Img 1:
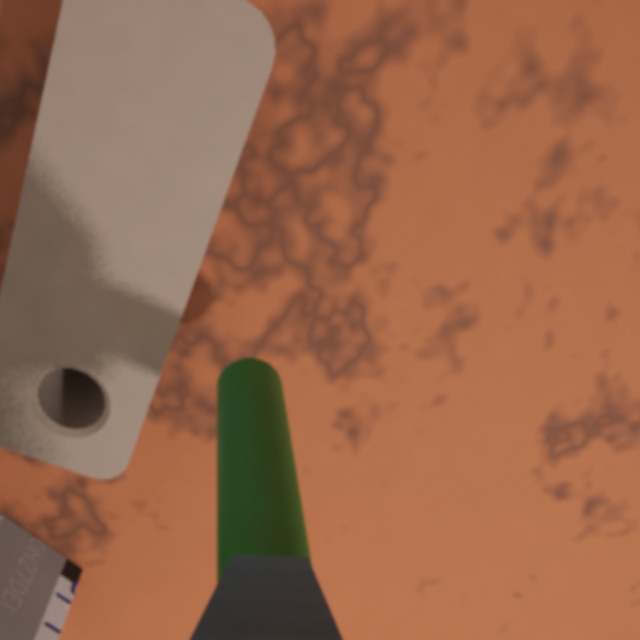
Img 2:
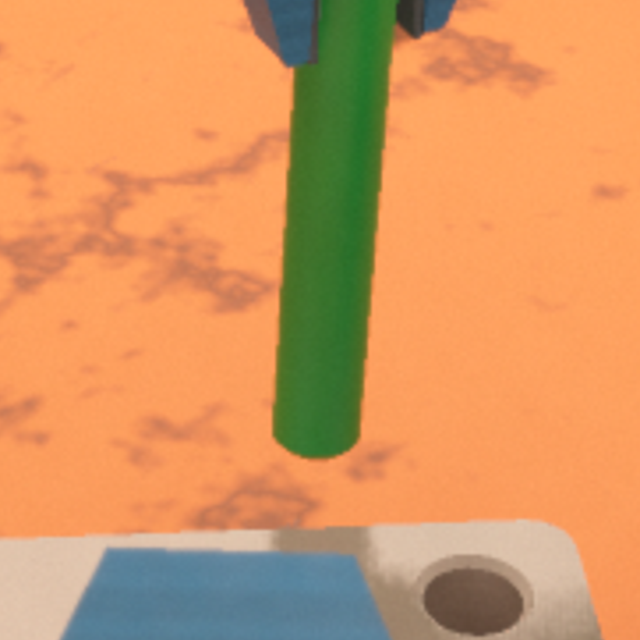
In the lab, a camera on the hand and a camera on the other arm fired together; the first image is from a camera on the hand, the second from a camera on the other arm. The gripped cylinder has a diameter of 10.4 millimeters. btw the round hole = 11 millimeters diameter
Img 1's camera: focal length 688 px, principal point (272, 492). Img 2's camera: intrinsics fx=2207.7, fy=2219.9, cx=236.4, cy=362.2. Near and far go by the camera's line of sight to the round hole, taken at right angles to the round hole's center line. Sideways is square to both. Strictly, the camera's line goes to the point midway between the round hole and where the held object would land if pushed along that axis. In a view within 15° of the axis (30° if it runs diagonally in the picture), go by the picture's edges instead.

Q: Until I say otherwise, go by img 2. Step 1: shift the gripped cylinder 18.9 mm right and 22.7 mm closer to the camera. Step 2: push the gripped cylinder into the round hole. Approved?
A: No. Tilt the gripped cylinder's tail end 5° closer to the camera, pivoting on its tip. Then make that move, and slide it straight in.
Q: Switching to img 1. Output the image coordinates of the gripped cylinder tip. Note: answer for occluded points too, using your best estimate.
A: (249, 384)
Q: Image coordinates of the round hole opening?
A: (70, 402)
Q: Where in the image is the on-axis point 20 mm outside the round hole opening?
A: (35, 463)
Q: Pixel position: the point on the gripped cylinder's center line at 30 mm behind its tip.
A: (258, 498)
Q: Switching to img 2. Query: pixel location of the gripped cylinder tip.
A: (315, 441)
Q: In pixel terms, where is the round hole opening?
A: (473, 594)
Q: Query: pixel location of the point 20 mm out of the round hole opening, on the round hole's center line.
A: (487, 448)
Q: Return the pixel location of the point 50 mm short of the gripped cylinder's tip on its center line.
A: (344, 43)
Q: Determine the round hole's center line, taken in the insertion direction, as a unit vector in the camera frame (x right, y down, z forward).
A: [-0.01, 0.81, 0.59]
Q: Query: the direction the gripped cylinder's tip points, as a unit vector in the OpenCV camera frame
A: [-0.04, 0.86, 0.52]
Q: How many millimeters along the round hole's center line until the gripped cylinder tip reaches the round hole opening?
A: 1.7 mm
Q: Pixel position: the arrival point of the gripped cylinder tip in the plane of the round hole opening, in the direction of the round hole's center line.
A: (314, 453)
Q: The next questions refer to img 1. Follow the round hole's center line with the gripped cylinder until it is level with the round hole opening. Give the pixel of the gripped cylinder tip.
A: (249, 380)
